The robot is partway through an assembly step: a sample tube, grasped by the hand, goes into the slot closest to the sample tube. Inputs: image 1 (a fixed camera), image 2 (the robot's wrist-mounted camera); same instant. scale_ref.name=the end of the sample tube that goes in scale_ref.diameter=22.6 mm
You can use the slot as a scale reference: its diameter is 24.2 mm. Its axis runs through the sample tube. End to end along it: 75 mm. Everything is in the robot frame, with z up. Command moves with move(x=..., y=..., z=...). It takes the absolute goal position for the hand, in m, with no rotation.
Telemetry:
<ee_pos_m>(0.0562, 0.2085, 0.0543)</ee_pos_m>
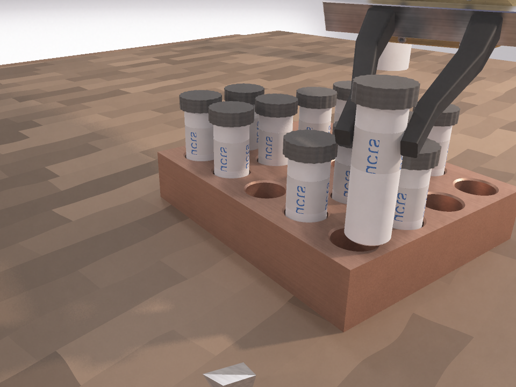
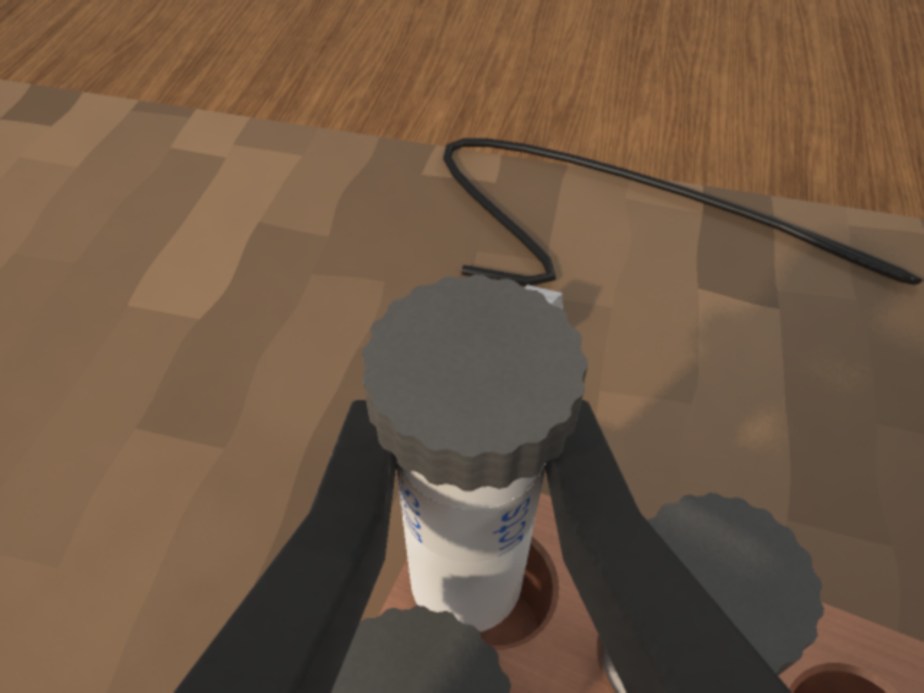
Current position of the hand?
(0.0562, 0.2085, 0.0543)
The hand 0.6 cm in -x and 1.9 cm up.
move(x=0.0502, y=0.2085, z=0.0733)
